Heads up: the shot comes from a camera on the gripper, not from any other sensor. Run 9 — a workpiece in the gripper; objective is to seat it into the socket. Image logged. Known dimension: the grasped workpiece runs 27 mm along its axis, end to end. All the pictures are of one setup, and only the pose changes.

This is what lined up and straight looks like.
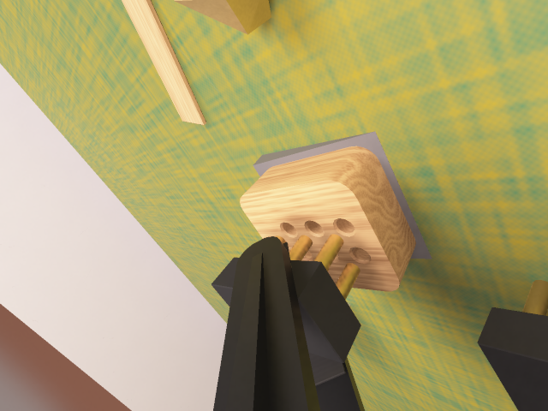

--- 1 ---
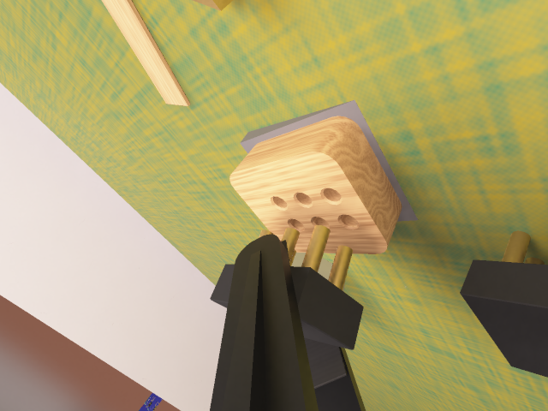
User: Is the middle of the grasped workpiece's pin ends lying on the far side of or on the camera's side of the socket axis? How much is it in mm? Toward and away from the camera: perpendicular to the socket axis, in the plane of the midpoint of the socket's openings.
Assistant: camera's side, 3 mm
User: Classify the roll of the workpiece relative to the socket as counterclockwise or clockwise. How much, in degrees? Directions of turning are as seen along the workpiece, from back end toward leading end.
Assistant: counterclockwise, 2°
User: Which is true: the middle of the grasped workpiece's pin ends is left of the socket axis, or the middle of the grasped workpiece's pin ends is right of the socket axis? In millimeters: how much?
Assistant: right, 3 mm
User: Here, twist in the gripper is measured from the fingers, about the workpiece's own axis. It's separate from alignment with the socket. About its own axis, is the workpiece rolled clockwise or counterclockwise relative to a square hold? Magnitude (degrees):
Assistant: counterclockwise, 2°
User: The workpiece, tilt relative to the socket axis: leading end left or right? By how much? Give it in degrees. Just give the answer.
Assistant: left, 10°
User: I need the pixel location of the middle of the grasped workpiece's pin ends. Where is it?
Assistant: [304, 240]
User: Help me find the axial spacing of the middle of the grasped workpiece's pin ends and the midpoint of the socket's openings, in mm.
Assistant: 13 mm

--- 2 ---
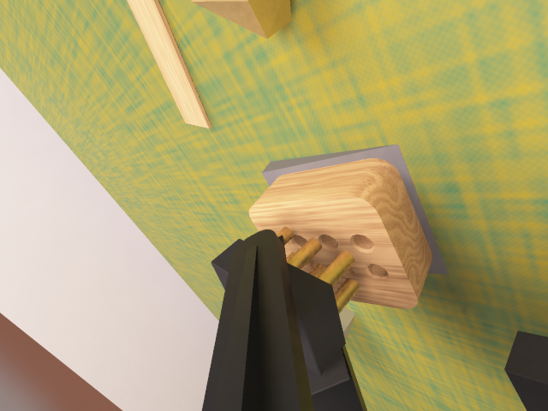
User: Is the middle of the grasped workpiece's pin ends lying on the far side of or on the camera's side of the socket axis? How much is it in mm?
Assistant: far side, 1 mm
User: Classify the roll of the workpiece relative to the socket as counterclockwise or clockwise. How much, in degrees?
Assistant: clockwise, 15°
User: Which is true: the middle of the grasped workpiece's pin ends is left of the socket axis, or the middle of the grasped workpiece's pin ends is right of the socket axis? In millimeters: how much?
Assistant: left, 5 mm
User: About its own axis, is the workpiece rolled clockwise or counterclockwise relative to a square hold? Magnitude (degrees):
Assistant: clockwise, 16°
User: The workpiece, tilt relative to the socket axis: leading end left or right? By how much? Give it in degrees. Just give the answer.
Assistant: right, 10°
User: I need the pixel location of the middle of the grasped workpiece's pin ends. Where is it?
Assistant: [319, 256]
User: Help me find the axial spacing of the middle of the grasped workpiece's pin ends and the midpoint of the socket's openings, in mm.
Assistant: 3 mm
